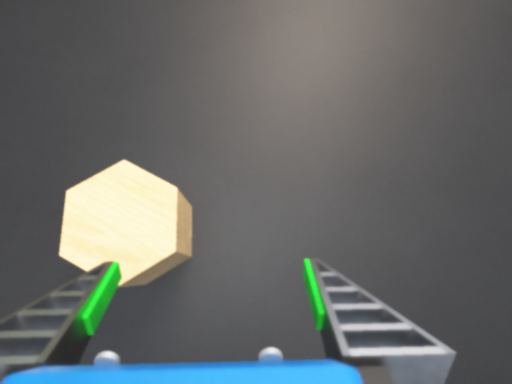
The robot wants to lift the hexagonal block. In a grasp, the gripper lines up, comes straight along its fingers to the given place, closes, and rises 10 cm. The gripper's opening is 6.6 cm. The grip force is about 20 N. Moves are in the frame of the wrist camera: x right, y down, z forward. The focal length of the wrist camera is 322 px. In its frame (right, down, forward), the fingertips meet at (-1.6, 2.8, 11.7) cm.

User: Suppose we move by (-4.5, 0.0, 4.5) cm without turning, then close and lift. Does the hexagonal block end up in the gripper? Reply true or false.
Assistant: true

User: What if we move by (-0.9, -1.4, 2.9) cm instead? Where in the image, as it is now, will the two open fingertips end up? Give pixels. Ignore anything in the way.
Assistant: (127, 221) and (273, 220)
